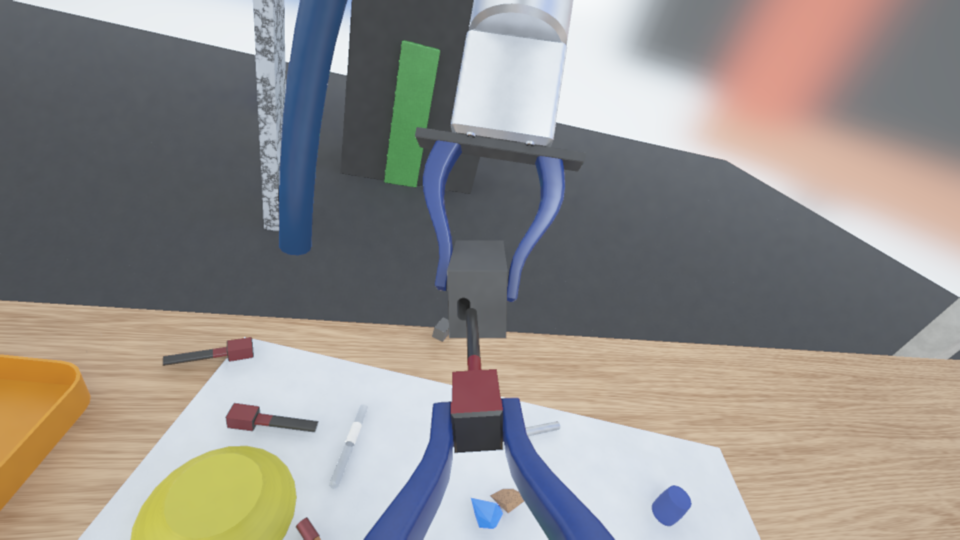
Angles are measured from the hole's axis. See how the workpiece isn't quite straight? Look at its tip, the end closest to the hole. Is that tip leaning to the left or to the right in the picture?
Left
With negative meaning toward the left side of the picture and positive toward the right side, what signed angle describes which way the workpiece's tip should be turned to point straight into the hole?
+4°
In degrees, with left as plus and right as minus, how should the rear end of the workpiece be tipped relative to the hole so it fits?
+4°
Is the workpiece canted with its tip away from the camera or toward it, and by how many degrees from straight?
Tip toward the camera, 2°
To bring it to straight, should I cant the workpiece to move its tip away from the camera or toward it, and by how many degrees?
Tip away from the camera, 2°
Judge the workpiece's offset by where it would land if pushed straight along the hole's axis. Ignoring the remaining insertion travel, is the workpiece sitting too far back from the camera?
No.
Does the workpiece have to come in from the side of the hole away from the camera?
No
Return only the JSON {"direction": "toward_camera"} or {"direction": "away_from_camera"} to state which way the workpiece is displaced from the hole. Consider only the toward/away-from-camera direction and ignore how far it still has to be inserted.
{"direction": "toward_camera"}
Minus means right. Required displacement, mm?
4.5 mm
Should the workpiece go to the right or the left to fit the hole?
It should go to the left.
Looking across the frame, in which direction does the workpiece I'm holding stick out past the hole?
To the right.
